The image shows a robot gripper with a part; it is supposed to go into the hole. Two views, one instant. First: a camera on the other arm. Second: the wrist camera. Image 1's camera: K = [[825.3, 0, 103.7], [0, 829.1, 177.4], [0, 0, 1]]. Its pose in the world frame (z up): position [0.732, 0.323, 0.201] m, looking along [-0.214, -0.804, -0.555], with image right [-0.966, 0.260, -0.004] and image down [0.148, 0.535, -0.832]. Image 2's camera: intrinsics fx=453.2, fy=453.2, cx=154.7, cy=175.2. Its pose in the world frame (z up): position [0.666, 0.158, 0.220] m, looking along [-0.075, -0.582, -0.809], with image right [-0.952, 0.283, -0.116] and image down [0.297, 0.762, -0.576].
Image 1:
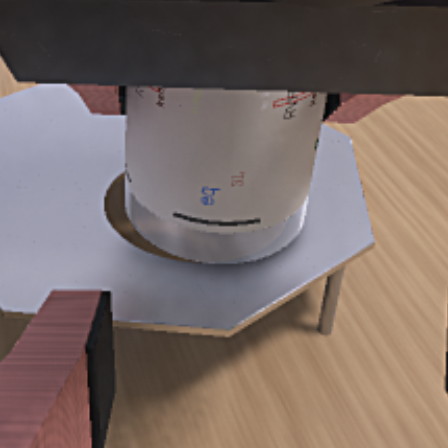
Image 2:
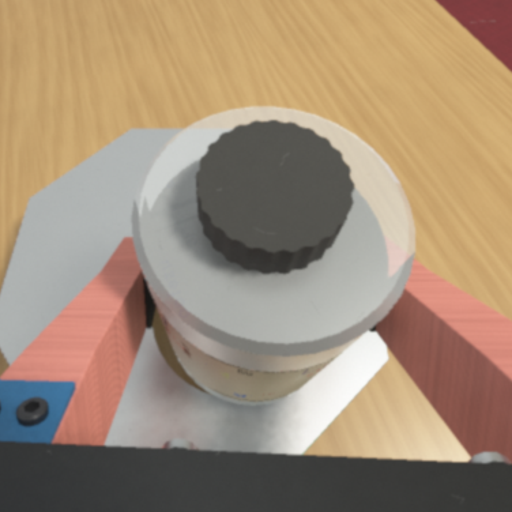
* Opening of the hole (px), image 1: x=194, y=204
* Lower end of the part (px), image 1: x=213, y=206
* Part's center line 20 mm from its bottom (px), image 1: x=218, y=160
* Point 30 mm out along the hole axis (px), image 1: x=199, y=131
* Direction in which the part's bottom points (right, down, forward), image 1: [0.01, 0.80, 0.60]
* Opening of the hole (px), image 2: x=228, y=312
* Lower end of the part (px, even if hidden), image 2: x=244, y=321
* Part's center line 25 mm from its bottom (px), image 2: x=248, y=303
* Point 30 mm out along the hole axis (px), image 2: x=229, y=285
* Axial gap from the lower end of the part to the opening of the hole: 1.9 mm
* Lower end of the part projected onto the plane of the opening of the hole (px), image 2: x=244, y=322
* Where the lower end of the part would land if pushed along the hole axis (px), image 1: x=213, y=211
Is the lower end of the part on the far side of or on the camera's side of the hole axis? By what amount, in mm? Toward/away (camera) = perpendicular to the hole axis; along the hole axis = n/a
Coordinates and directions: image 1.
3.5 mm to the camera's side
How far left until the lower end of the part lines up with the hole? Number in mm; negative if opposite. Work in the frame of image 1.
6.6
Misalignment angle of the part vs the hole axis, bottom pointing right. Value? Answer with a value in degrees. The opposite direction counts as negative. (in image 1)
-0.4
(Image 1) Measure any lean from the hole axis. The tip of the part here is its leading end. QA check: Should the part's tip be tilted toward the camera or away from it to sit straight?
The tip should be tilted 3.4° toward the camera.
